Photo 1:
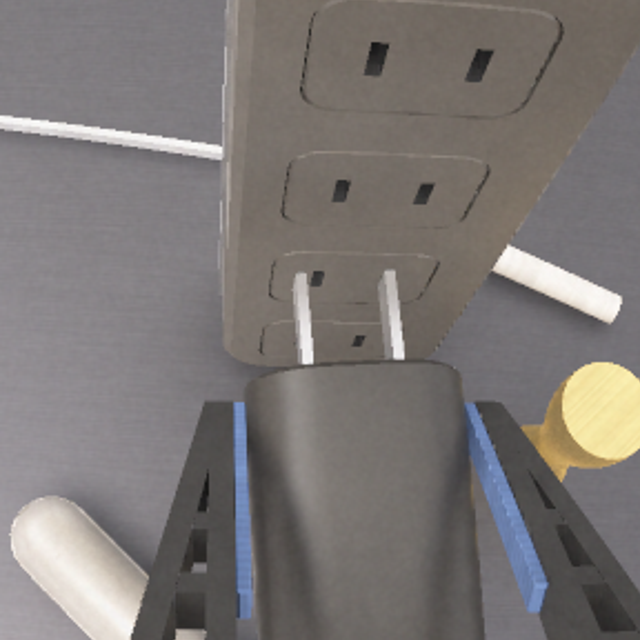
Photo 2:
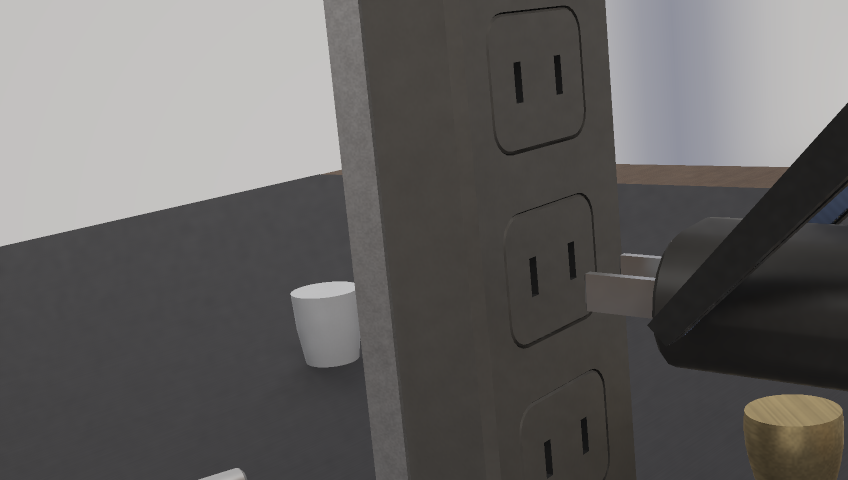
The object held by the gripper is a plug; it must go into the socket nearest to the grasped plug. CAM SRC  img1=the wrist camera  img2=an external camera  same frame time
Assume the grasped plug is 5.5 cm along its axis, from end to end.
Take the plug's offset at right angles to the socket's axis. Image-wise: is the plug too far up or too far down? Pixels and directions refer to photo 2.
Too far down
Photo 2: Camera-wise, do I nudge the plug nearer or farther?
farther
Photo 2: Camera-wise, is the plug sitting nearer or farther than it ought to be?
nearer
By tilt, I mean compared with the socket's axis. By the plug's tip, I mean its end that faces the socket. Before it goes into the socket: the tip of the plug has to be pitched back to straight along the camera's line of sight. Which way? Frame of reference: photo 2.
Away from the lens
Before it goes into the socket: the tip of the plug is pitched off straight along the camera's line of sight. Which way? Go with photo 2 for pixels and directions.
Toward the lens
